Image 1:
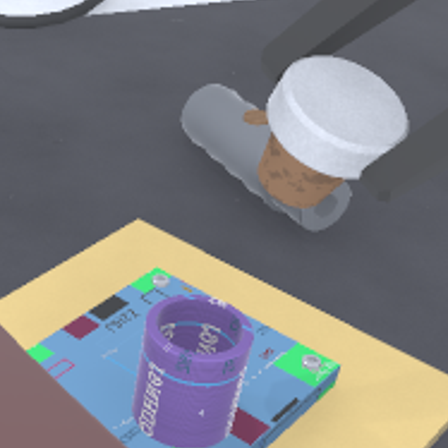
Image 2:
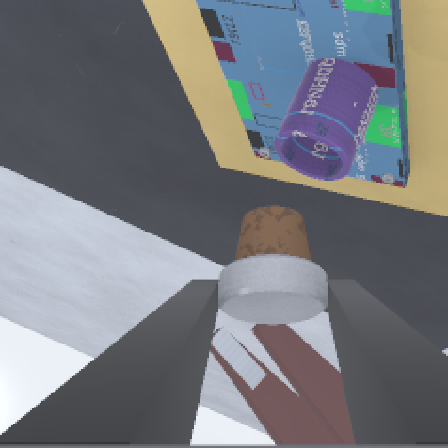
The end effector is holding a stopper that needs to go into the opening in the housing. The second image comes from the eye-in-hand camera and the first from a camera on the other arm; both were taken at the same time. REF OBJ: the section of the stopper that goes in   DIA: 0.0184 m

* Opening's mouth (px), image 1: [199, 325]
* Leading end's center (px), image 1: [291, 180]
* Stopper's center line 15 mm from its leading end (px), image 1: [326, 130]
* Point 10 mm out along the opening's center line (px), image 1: [207, 289]
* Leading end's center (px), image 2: [272, 220]
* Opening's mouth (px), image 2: [311, 157]
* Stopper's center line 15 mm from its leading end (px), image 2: [272, 276]
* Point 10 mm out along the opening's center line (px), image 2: [299, 185]
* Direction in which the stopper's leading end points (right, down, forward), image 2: [0.00, -0.92, 0.39]
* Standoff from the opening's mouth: 3.14 cm
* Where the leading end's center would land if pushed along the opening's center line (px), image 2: [315, 120]
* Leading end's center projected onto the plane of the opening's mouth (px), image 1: [261, 299]
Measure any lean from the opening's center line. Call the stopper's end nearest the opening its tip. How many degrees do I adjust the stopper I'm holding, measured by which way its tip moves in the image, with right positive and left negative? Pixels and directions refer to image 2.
20.7°
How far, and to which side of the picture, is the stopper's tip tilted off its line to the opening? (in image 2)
20.7° to the left
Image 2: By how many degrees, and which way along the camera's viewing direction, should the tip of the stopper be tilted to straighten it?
3.6° toward the camera
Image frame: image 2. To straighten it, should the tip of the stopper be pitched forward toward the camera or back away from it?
The tip should be pitched forward toward the camera.
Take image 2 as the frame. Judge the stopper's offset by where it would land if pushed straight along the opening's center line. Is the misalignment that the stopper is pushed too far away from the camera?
No
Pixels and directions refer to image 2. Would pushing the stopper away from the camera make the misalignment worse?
No
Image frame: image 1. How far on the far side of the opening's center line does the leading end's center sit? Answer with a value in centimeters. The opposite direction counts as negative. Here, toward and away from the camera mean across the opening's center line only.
1.44
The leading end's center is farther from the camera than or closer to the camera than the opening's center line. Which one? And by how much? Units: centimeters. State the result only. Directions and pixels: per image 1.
1.44 cm farther
